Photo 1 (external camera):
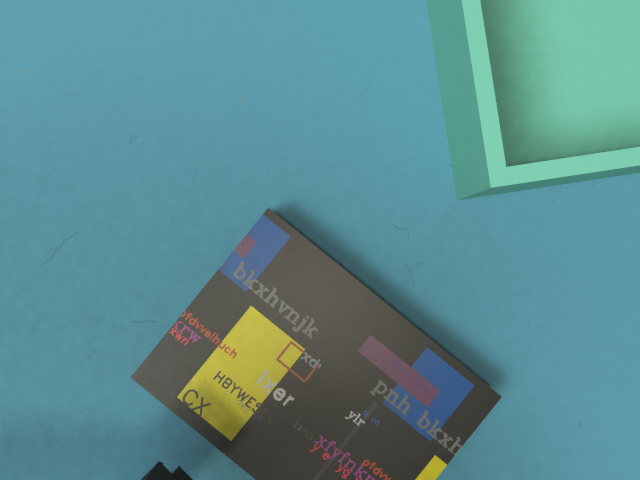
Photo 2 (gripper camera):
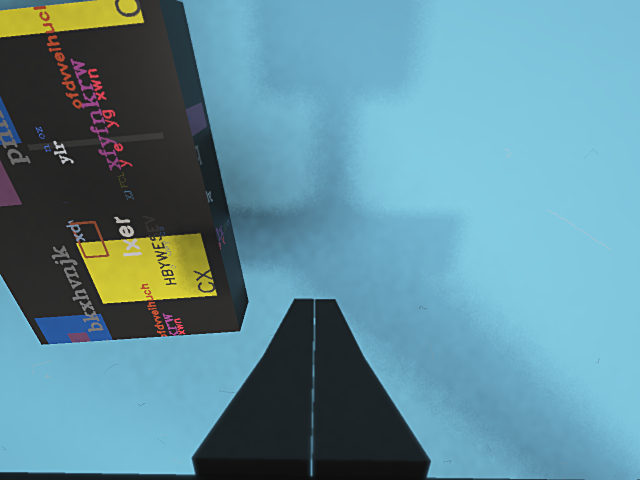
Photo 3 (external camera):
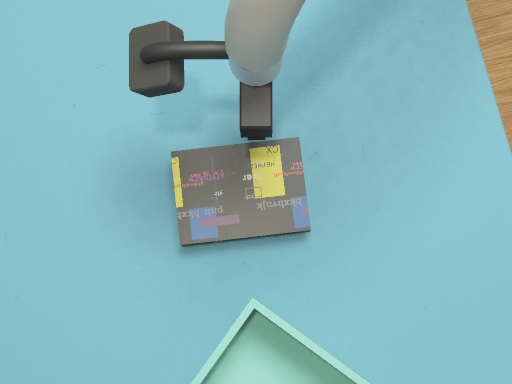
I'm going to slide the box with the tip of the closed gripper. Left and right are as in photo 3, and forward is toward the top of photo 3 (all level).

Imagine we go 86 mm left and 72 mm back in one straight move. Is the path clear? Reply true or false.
true
